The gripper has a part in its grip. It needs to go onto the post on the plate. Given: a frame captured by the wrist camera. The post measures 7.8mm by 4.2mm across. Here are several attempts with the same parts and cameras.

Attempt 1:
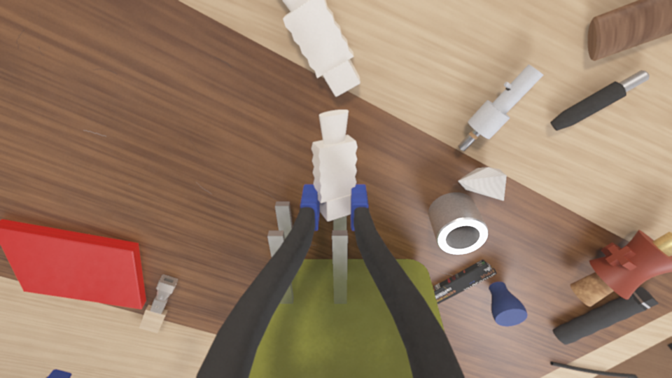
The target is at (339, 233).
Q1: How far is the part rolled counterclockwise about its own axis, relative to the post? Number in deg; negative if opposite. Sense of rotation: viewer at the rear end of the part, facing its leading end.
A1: 27
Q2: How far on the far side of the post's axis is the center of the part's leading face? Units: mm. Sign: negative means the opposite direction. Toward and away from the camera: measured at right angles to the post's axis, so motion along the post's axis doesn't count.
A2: 2.7
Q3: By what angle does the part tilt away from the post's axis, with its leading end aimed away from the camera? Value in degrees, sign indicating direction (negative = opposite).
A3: -4
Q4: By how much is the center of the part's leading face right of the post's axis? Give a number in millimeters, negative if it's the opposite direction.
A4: -2.1
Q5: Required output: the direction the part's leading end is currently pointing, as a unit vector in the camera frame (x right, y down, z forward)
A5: [0.01, 0.84, 0.54]

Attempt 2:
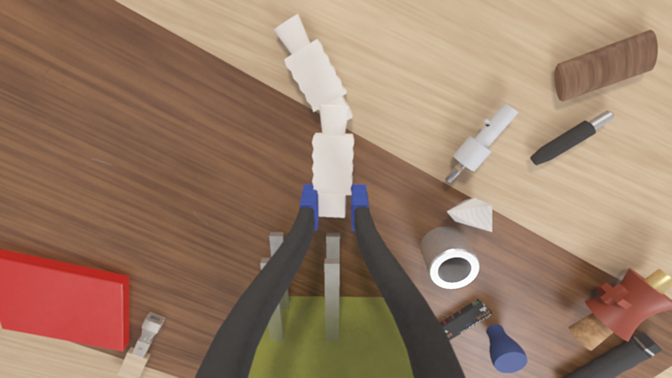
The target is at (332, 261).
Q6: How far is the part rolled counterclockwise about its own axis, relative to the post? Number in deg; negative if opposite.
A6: -4
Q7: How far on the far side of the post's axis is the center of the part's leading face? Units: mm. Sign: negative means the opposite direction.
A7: 4.1
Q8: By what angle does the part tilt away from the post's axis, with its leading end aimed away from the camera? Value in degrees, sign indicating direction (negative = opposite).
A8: -7
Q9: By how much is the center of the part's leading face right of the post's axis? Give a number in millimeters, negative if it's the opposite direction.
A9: 0.1
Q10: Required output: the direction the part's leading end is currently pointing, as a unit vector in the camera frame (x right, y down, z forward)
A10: [-0.02, 0.94, 0.33]

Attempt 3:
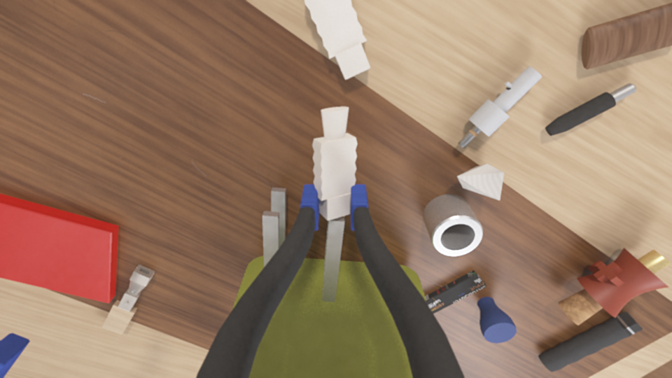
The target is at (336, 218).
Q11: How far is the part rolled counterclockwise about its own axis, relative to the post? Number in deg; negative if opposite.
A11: 30
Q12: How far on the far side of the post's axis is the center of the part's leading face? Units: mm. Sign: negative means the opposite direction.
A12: -0.1
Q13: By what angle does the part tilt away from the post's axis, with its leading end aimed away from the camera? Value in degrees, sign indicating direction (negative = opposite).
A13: -3
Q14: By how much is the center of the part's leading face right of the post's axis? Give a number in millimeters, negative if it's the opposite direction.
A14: -1.4
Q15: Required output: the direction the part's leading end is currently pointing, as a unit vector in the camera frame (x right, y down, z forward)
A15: [-0.01, 0.89, 0.45]

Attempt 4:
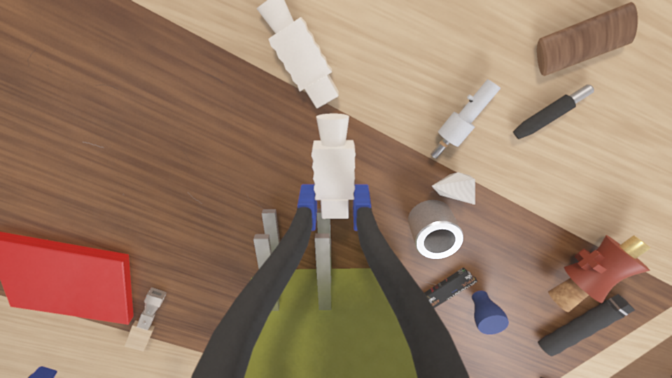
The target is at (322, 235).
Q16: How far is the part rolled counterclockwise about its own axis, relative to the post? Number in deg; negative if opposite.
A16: -1
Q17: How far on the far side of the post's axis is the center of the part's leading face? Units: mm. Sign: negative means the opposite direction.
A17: -5.1
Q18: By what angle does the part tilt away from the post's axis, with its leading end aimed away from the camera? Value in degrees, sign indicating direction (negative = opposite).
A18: 6
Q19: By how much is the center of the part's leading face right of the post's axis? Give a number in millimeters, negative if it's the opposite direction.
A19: 7.1
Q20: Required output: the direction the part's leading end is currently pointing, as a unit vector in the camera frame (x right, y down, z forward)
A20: [0.02, 0.80, 0.60]
